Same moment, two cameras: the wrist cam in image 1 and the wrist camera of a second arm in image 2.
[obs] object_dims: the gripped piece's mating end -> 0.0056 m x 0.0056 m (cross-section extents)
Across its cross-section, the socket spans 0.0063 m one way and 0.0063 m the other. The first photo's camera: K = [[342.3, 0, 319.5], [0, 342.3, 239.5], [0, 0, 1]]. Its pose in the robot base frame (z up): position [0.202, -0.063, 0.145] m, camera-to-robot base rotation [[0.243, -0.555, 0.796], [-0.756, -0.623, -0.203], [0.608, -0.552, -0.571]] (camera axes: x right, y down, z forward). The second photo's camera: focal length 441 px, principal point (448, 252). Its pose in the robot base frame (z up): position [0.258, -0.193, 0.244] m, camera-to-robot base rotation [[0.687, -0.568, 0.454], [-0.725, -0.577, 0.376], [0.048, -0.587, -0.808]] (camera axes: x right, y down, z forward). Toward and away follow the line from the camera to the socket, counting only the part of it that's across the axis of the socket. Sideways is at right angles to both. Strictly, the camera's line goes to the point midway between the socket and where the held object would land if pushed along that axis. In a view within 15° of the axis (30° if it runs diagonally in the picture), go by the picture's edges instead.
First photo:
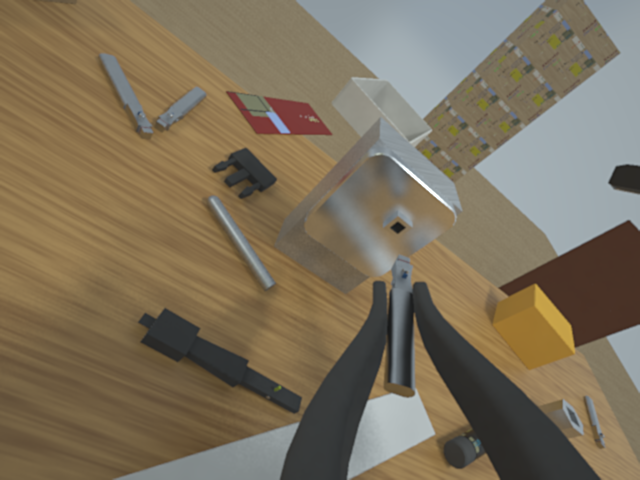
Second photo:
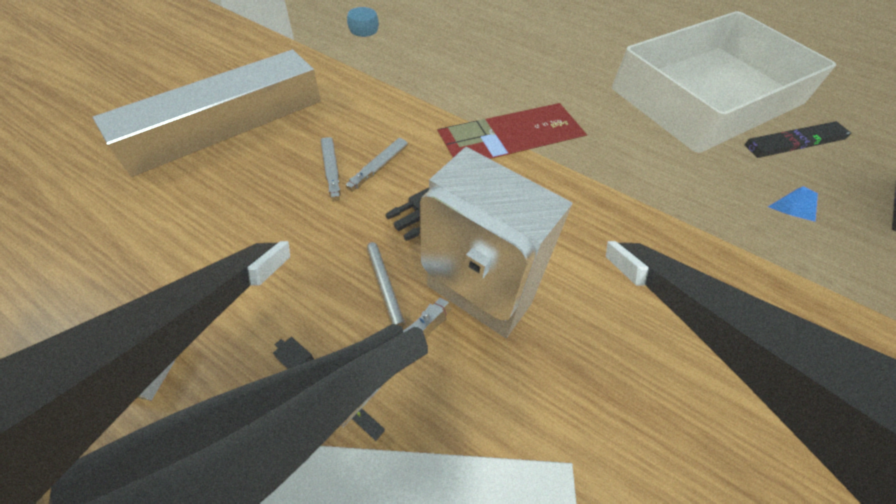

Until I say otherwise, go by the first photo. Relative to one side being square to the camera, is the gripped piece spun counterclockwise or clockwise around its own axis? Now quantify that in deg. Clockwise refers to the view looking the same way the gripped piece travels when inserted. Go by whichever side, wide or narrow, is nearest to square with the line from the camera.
Unclear from this view: somewhere between 26° clockwise and 2° counterclockwise. I'd look again from closer, or from another side.
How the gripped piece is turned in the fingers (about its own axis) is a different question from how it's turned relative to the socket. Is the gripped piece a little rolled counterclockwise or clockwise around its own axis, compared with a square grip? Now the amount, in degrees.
clockwise, 20°
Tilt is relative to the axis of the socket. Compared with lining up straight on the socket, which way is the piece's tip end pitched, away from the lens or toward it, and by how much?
Away from the lens, 2°
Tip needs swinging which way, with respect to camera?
Toward the camera.
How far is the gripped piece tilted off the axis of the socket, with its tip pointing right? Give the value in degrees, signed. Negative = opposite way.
2
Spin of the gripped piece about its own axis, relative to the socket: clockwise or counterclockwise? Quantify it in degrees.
counterclockwise, 24°
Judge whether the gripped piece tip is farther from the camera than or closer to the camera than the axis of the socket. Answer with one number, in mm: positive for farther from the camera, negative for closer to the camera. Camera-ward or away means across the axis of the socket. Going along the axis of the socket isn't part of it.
1
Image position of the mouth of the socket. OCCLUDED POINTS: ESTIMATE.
(397, 227)
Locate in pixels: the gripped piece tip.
(402, 260)
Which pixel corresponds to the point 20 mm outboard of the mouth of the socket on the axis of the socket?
(398, 252)
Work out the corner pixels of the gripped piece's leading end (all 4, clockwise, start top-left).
(398, 254), (410, 257), (405, 266), (394, 262)
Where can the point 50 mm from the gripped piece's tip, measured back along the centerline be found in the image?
(400, 350)
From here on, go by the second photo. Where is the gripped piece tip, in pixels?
(445, 303)
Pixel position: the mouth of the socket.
(474, 266)
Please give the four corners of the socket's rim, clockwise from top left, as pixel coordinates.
(469, 259), (480, 266), (479, 274), (468, 267)
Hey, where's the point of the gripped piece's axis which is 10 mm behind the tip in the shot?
(431, 319)
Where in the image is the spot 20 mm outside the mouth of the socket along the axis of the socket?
(449, 295)
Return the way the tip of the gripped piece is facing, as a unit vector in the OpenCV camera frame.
[0.64, -0.61, 0.47]
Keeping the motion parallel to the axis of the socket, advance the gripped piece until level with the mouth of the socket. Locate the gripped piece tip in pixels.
(477, 267)
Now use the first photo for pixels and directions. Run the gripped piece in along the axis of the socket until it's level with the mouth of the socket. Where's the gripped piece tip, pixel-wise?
(400, 228)
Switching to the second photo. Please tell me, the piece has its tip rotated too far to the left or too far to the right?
Too far to the right.
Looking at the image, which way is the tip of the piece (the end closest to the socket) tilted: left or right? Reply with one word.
right
